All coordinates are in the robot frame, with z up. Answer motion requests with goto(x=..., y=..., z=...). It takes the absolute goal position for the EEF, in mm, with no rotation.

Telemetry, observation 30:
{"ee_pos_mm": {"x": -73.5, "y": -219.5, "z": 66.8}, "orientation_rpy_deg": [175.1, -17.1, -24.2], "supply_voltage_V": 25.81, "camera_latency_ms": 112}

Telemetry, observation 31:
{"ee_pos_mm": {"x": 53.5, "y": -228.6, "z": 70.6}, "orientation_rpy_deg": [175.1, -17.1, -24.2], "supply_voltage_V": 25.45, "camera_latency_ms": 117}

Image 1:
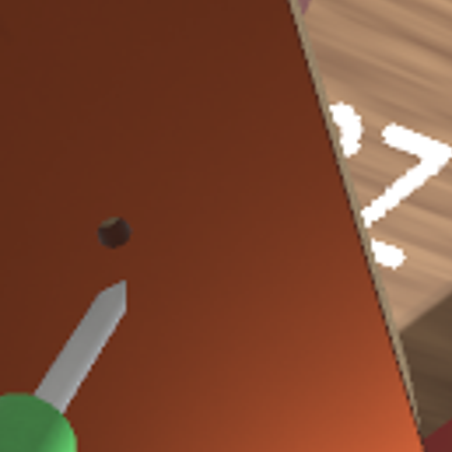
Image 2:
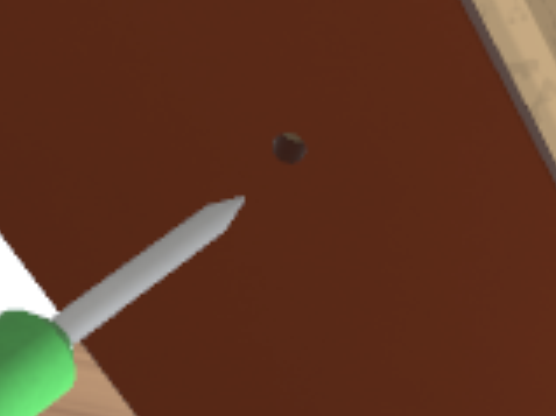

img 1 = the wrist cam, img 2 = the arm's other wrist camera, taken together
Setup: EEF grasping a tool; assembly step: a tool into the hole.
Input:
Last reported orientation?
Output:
[175.1, -17.1, -24.2]
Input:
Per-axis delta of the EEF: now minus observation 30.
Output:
{"x": 127.0, "y": -9.1, "z": 3.8}
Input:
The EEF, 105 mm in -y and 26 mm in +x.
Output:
goto(x=79.5, y=-333.6, z=70.6)
